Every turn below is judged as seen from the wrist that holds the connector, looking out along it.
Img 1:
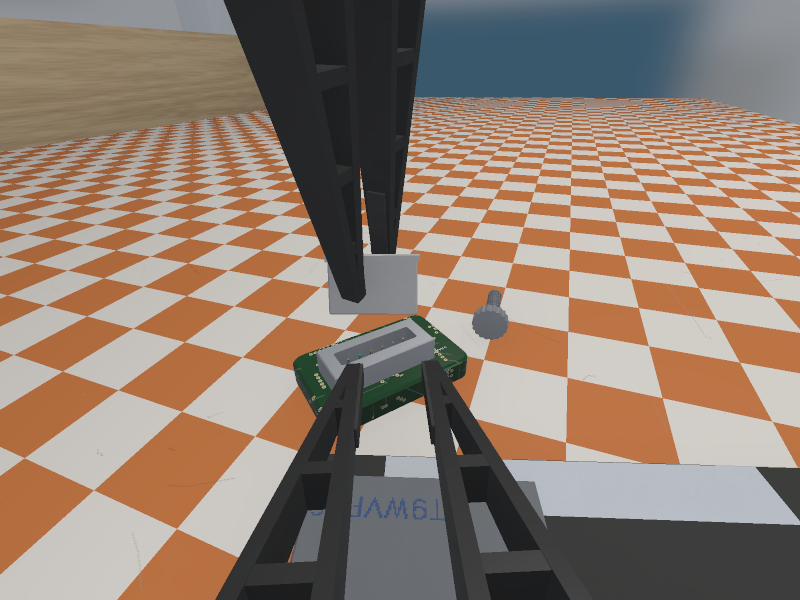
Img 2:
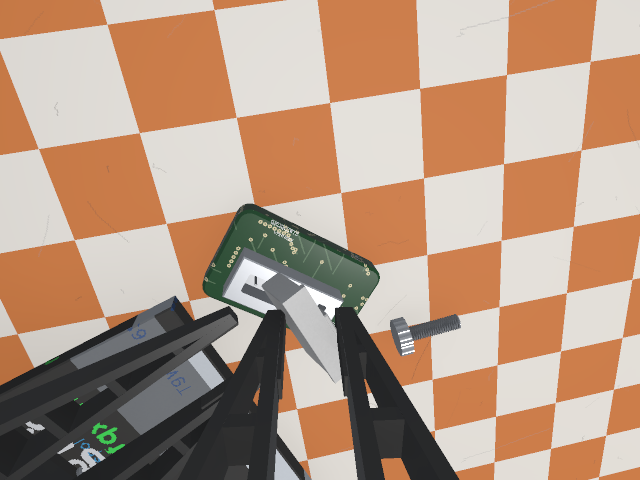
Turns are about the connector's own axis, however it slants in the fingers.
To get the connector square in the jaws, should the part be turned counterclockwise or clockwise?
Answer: Clockwise
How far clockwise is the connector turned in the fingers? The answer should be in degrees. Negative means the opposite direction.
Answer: -29
